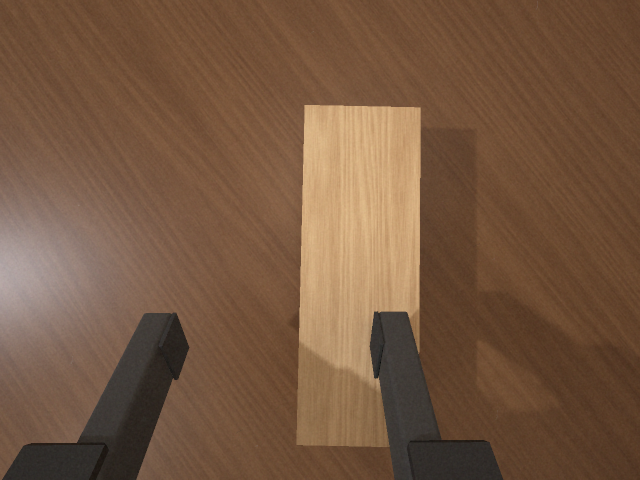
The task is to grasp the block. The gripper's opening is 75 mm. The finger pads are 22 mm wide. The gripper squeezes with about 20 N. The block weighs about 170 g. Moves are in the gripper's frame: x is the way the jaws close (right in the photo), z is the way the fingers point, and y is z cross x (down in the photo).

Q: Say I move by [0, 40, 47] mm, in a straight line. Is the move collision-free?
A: No.

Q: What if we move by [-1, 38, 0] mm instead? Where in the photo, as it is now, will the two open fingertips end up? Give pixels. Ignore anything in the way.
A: [201, 382] and [363, 381]

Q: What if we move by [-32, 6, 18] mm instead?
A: [127, 306] and [294, 305]

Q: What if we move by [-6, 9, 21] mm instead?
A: [188, 306] and [351, 305]

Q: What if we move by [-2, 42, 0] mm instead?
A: [200, 388] and [359, 387]

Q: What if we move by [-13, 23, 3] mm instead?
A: [169, 358] and [338, 357]

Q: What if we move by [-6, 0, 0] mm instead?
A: [169, 331] and [357, 329]

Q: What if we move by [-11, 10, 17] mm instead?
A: [177, 313] and [341, 312]
